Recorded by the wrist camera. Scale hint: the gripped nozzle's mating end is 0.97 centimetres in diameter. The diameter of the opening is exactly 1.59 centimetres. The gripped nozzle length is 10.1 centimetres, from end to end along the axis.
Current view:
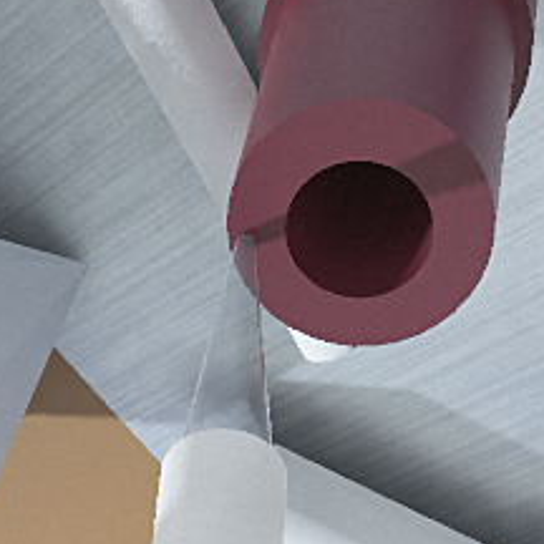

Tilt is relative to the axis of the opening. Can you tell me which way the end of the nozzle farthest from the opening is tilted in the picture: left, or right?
Right

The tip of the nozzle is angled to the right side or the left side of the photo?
It is angled to the left side.

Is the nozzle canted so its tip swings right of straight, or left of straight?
Left

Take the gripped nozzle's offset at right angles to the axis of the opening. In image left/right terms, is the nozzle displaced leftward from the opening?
Yes

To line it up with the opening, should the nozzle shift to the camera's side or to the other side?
the camera's side

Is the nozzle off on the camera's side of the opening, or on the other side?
the other side

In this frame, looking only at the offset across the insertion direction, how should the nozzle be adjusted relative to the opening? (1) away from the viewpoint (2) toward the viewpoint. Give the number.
2

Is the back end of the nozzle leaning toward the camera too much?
No

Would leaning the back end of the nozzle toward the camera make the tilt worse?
No
